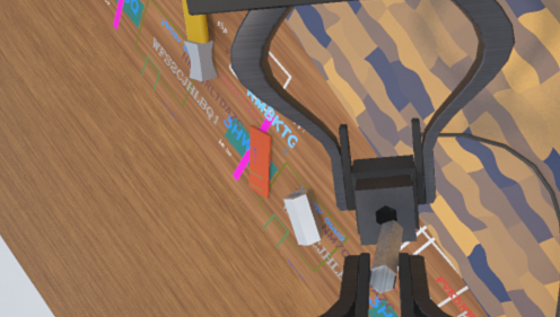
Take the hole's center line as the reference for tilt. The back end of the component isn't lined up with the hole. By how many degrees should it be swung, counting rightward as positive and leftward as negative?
+4.6°

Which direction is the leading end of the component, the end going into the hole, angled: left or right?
right

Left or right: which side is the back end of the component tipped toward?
Left

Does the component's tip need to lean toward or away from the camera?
It needs to lean toward the camera.

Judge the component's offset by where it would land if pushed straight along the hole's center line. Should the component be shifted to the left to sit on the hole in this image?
Yes

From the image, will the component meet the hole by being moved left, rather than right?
Yes

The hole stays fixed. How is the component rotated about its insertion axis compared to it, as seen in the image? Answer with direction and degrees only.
clockwise 14.9 degrees

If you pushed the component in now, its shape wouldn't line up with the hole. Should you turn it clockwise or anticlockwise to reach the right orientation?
Turn it anticlockwise.

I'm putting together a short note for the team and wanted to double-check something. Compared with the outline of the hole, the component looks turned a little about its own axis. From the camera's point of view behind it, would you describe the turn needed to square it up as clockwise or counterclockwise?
Counterclockwise
